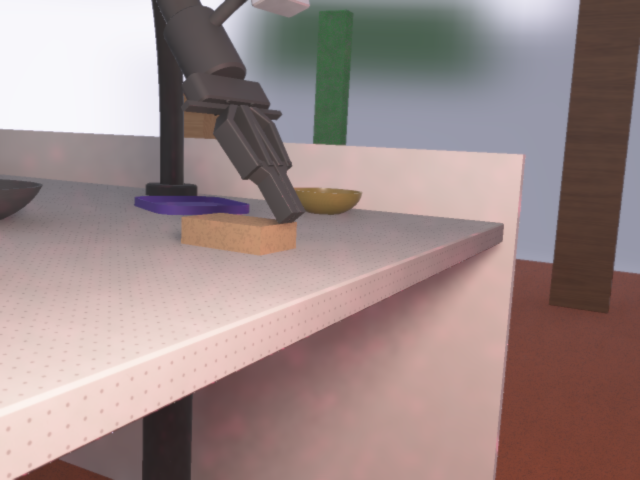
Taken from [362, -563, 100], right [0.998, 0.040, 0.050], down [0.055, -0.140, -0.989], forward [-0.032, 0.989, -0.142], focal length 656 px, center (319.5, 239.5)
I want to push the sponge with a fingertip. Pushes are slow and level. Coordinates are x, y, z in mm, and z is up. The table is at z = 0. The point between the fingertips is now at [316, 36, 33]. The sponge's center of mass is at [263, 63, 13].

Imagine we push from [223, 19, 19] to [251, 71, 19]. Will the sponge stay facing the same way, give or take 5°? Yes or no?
No
